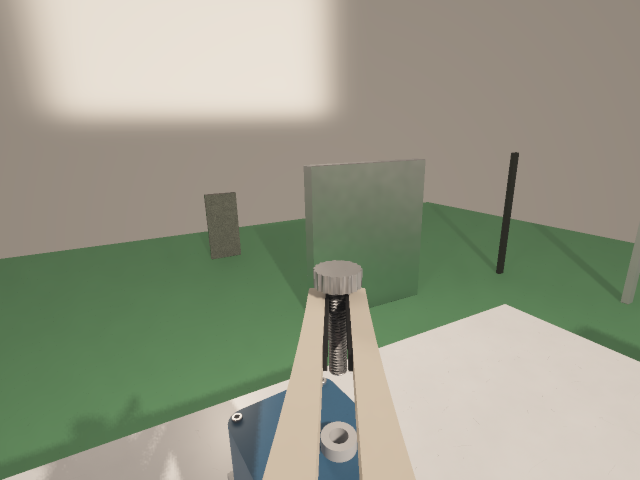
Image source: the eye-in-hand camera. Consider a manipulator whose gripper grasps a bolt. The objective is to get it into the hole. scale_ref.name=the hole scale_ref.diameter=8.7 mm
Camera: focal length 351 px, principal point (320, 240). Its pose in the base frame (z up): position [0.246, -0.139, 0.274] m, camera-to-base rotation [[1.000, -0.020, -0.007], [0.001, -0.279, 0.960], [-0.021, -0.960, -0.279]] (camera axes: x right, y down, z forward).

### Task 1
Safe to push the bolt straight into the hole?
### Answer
Not yet. Move the bolt 0.32 cm nearer to the camera. Then push it straight in.
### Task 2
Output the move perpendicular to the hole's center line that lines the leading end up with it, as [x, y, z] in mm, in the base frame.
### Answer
[0.0, -3.2, 0.0]
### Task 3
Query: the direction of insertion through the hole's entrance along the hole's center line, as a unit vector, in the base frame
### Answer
[0.00, 0.00, -1.00]
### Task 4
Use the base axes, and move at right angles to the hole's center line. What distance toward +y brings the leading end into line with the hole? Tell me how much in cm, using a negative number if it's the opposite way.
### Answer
-0.32
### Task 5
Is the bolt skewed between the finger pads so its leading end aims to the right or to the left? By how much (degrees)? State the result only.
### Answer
0°
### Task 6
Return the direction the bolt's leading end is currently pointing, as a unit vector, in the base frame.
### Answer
[0.00, 0.00, -1.00]
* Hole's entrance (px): (338, 435)
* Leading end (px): (337, 370)
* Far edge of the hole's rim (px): (338, 427)
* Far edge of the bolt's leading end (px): (337, 364)
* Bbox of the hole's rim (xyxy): [329, 427, 348, 443]
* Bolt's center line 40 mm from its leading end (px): (337, 283)
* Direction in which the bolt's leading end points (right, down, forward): [0.02, 0.96, 0.28]
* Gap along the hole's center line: 3.15 cm
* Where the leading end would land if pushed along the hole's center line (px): (338, 429)
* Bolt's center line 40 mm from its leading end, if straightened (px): (337, 283)
